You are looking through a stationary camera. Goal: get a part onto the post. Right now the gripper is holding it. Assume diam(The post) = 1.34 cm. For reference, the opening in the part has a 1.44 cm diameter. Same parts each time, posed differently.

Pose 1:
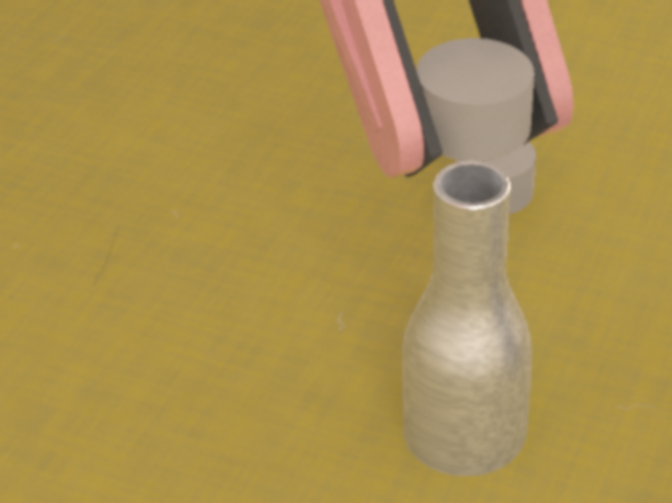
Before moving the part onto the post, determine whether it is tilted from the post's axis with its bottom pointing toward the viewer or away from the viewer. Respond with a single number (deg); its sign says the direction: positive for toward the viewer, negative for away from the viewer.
0
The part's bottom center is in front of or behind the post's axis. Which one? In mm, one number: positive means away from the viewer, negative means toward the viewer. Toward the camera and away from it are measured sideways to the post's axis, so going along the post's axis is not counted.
0.0
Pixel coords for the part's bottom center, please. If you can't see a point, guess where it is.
(473, 127)

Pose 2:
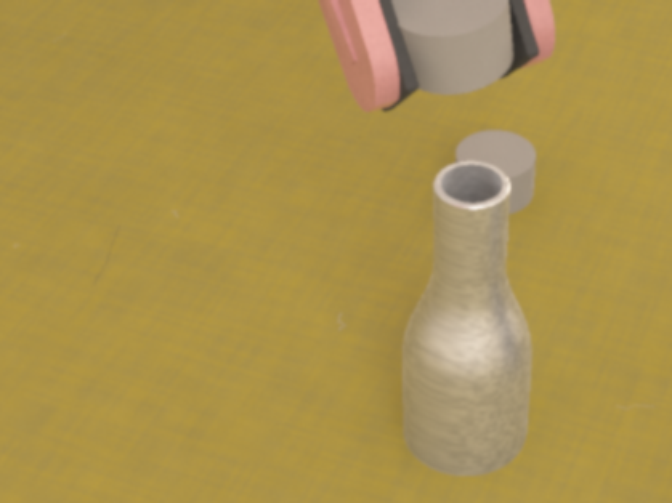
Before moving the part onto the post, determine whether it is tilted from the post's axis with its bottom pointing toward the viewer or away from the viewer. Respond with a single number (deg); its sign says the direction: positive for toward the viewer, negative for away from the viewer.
-3
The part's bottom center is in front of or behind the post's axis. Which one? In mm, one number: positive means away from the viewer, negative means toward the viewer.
3.1
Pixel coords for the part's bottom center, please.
(455, 59)

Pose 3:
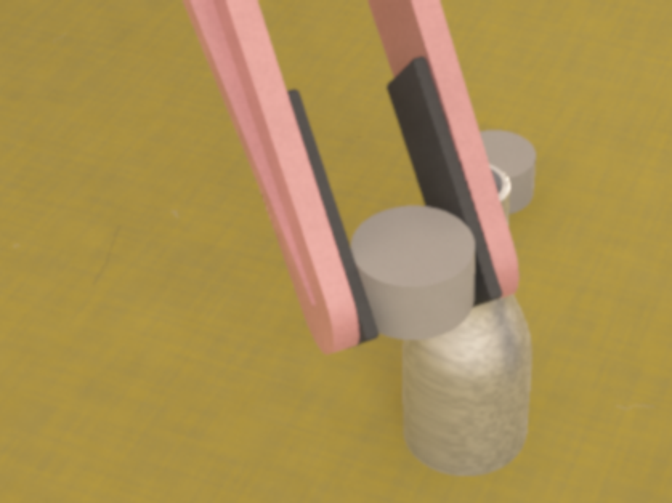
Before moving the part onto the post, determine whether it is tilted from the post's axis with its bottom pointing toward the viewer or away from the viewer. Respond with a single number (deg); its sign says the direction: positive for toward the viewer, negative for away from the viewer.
0
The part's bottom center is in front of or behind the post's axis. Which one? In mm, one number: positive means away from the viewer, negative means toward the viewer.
-30.7
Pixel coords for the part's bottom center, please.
(413, 299)
